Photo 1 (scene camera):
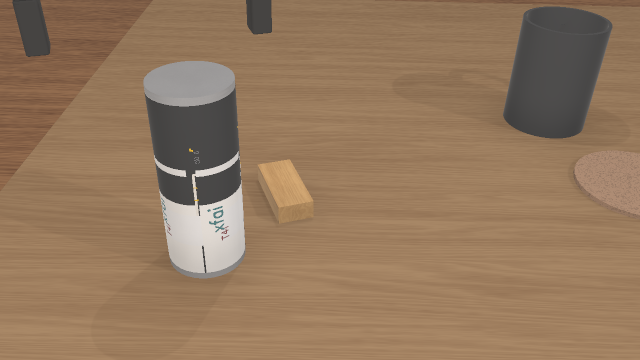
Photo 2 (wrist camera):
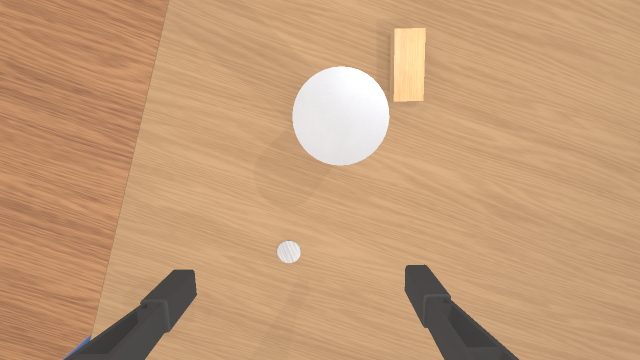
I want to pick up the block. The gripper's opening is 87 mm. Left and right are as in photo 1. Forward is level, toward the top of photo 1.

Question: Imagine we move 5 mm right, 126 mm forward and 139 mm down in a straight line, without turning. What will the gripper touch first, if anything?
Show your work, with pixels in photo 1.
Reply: Path of the gripper's tip: (154, 39) to (223, 157)
Height above the table: 185 mm to 46 mm
Nothing is in the way.
Answer: Nothing
